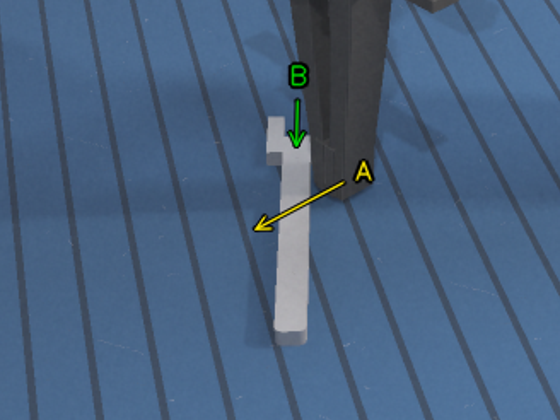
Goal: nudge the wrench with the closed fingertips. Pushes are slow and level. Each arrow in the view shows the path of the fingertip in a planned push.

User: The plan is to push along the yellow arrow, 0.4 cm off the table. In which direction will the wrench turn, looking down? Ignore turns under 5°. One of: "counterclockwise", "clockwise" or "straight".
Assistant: counterclockwise
